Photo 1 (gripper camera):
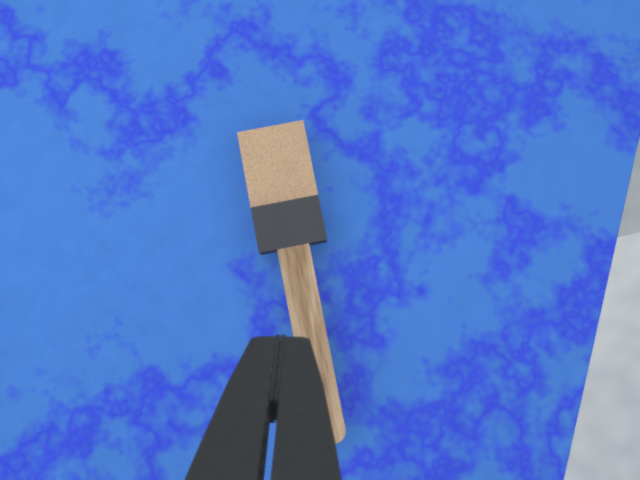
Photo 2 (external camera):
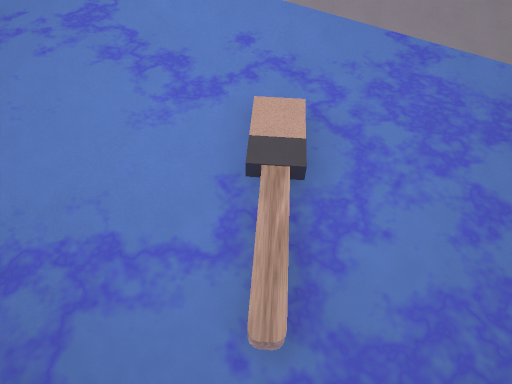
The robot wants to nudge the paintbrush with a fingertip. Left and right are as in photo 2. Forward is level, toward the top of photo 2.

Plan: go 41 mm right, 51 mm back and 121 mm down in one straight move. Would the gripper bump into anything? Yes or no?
No
